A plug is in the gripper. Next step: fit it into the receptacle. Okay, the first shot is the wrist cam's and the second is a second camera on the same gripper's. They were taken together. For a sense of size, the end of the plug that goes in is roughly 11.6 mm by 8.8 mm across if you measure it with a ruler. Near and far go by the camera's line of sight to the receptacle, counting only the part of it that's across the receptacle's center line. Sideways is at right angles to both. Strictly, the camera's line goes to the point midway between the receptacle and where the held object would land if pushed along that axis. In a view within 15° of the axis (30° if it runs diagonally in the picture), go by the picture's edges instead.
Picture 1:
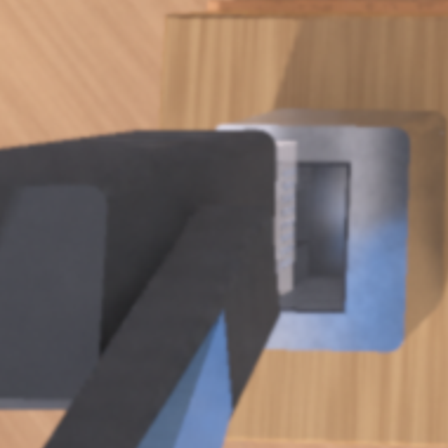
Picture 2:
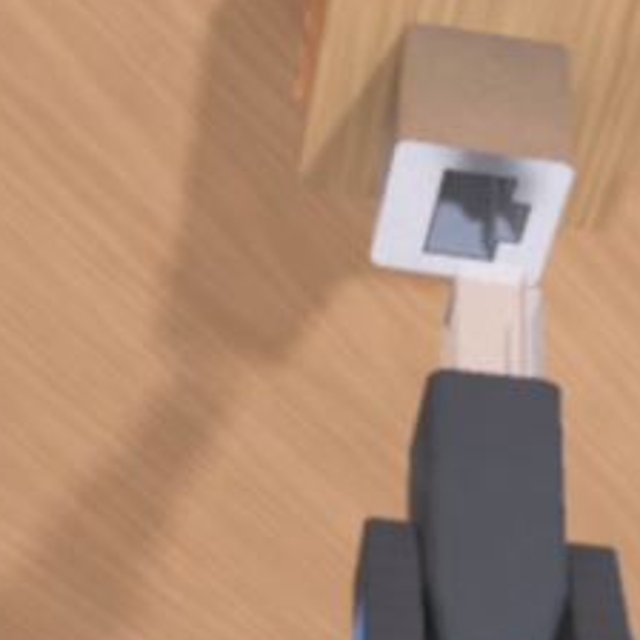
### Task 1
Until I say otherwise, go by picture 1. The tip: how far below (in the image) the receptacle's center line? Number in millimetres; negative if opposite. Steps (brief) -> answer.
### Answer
Tip at [256, 214], receptacle at [305, 236]
Gap along the axis ≈ 8.3 mm
Pushed straight in, it lands at [283, 201]
Its miss has a component of 41.4 px toward the top of the picture
Scale that way ≈ 11.69 px/mm
Offset = 41.4 / 11.69 = 3.5 mm
Answer: -3.5
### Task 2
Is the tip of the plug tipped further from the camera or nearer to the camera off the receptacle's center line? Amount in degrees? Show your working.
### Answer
If it were straight, the plug would be seen about 18° from end-on
It's seen about 18° from end-on
Its back end leans 18 - 18 = 0°
Answer: 0°
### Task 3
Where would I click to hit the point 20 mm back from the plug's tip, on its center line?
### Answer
[169, 242]
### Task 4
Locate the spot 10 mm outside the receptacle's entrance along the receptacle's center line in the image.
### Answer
[273, 255]
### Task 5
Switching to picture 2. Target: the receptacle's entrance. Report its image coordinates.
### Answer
[469, 216]
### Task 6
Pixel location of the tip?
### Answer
[482, 297]
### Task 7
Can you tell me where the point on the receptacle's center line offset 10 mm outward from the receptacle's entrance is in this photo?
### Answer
[467, 287]
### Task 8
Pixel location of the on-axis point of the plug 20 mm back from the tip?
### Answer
[483, 459]
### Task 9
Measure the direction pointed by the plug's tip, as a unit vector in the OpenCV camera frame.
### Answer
[0.06, -0.75, 0.66]
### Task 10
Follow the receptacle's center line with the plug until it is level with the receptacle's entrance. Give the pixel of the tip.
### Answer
[483, 238]
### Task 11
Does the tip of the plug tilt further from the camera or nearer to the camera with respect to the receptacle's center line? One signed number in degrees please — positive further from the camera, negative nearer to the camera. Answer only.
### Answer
-2
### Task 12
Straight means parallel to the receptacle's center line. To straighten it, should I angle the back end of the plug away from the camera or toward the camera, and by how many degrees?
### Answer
Toward the camera, 2 degrees
